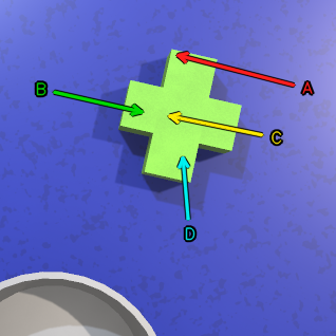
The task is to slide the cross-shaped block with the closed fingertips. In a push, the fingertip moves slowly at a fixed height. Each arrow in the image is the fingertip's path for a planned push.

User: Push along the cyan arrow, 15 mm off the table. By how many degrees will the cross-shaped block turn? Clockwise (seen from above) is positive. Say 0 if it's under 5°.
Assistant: 0
